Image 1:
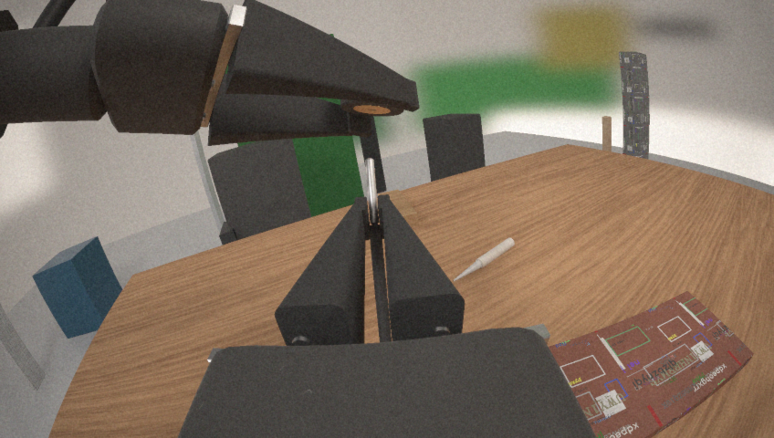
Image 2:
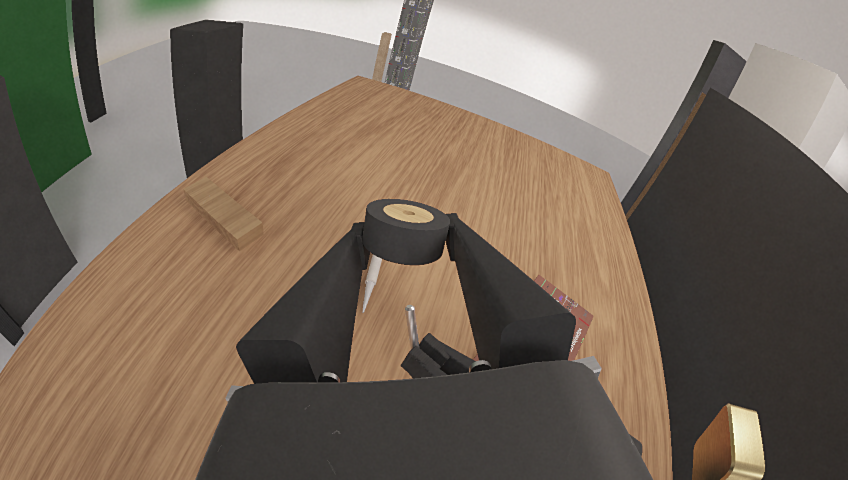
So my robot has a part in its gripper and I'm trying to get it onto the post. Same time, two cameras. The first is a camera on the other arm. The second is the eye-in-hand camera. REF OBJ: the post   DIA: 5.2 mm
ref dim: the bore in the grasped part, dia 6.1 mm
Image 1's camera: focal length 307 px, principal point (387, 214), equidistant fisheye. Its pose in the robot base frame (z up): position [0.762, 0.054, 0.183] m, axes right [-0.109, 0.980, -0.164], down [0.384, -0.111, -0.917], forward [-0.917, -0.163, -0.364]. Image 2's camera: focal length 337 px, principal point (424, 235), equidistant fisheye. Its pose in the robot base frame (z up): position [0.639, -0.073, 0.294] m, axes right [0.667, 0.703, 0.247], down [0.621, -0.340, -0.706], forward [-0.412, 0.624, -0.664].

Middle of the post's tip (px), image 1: (369, 158)
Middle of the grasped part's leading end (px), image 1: (371, 109)
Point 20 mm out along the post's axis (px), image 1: (366, 127)
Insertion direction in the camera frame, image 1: [0.09, 0.99, -0.10]
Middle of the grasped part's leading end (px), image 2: (402, 246)
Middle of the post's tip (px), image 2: (409, 306)
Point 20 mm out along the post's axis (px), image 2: (405, 273)
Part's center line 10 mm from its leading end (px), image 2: (405, 227)
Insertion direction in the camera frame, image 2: [0.08, 0.91, 0.40]
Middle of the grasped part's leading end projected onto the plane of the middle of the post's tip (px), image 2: (409, 301)
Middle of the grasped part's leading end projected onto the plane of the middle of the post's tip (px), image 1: (375, 159)
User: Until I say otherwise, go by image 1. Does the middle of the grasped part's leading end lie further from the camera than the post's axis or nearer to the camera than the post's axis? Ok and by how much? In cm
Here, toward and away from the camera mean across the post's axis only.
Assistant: Further, 0.29 cm
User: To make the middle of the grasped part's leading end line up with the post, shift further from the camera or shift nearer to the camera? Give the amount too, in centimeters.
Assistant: Nearer, 0.29 cm
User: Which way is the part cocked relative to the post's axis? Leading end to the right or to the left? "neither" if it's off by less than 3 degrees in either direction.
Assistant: Left
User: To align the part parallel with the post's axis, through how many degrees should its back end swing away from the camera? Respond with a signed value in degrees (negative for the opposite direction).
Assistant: 13
